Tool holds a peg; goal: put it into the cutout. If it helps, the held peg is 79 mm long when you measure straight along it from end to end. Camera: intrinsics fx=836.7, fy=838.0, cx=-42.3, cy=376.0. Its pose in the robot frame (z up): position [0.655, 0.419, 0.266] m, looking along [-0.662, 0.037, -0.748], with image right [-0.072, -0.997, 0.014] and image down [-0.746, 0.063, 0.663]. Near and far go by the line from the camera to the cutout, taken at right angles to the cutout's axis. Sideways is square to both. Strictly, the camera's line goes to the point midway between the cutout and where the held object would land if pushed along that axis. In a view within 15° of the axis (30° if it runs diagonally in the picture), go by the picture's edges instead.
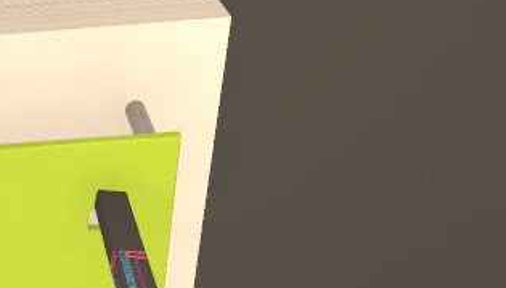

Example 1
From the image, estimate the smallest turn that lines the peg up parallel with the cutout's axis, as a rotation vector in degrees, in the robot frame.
[0, 0, 0]
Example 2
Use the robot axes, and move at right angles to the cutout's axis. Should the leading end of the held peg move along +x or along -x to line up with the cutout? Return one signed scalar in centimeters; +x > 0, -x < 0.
-0.7
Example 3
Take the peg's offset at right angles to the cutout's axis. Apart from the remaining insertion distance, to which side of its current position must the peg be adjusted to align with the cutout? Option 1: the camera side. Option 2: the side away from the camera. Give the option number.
2
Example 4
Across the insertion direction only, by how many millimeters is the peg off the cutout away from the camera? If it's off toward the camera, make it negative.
-7 mm
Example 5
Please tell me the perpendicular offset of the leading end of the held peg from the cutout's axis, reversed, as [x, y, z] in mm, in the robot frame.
[-7.2, 0.4, 0.0]
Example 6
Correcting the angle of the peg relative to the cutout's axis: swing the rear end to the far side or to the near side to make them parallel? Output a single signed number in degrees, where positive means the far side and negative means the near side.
1
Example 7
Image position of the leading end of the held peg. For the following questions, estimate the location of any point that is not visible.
(110, 198)
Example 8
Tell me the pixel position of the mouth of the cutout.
(105, 219)
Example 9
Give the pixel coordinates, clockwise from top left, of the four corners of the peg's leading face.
(98, 190), (124, 192), (121, 207), (95, 205)
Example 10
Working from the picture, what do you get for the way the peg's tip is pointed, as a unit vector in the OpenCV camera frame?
[-0.01, -0.66, 0.75]
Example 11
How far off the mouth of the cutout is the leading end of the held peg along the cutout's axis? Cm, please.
0.3 cm
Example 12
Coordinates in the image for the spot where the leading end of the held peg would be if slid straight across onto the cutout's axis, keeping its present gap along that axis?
(106, 225)
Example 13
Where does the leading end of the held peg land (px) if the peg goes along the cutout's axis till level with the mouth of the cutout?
(108, 193)
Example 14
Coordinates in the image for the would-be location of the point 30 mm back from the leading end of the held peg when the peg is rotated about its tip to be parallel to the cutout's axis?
(131, 270)
